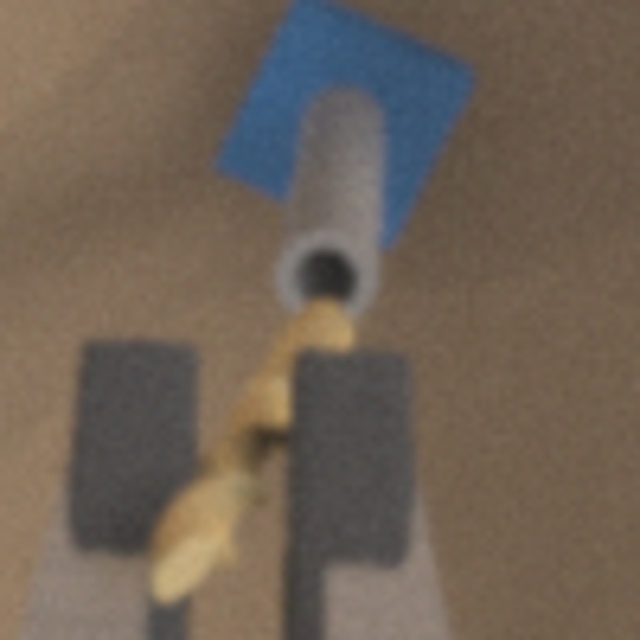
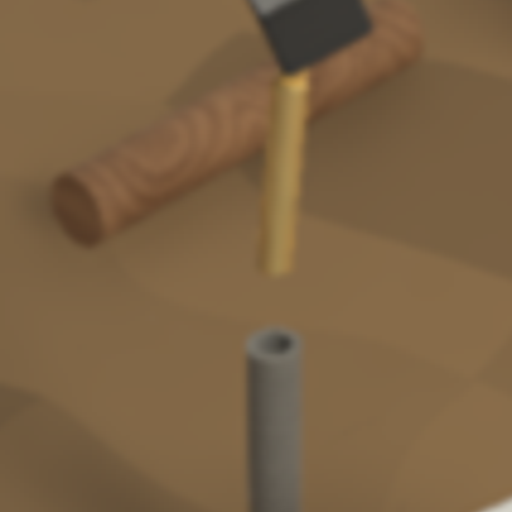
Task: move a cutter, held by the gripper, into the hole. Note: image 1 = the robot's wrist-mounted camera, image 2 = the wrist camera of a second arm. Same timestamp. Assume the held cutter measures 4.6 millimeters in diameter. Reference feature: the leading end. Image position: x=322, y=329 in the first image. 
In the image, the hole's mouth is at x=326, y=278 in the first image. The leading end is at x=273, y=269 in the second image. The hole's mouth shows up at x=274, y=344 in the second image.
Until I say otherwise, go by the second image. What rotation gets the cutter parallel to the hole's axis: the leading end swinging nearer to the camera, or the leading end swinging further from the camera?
further
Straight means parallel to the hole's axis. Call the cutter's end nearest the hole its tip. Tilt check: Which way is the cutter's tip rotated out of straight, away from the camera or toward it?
The tip is rotated 6.8° toward the camera.
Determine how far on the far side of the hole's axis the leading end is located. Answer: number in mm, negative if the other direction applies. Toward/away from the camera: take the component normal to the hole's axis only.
-0.2
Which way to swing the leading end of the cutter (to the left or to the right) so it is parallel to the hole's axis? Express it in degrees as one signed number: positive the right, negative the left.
4.6
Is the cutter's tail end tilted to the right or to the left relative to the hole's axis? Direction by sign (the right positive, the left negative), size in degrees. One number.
4.6
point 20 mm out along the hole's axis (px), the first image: x=316, y=368
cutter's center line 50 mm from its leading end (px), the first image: x=205, y=530
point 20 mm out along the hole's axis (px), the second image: x=273, y=213
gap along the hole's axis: 11.7 mm
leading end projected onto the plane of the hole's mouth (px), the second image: x=274, y=344
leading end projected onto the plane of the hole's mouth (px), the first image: x=328, y=279
